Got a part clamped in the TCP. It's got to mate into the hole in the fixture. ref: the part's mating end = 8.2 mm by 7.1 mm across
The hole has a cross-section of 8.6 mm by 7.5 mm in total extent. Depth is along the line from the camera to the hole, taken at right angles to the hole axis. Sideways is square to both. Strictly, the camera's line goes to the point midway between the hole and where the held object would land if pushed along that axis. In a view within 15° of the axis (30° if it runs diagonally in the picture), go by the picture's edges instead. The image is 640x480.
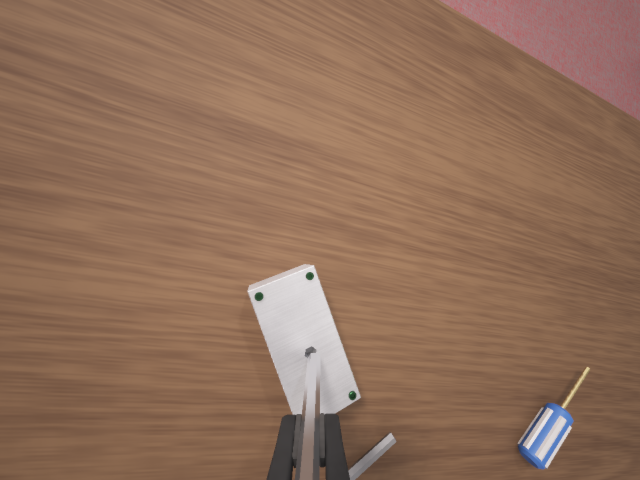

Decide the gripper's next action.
Swing the part's rear end 17° to the right, pivoting on its tip. Roll it 18° anticlockwise, as seen from its rear end. Move the part 2.9 mm nearer to the camera. Then guide it straight in.
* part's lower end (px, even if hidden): (314, 357)
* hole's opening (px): (310, 352)
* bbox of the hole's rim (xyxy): [304, 346, 316, 359]
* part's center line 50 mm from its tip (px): (310, 422)
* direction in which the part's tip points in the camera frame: [-0.01, -0.05, 1.00]
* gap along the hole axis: 2.6 mm
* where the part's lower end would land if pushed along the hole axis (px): (313, 356)
